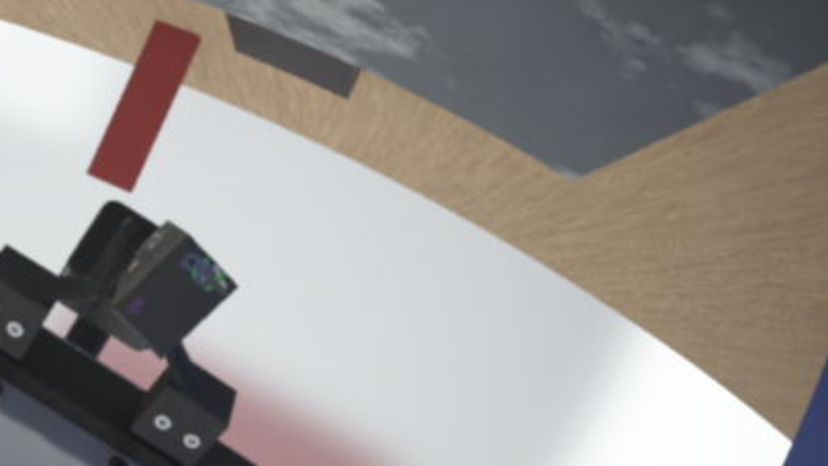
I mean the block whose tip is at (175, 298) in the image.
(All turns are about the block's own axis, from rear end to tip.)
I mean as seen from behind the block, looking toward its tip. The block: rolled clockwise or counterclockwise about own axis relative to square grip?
counterclockwise
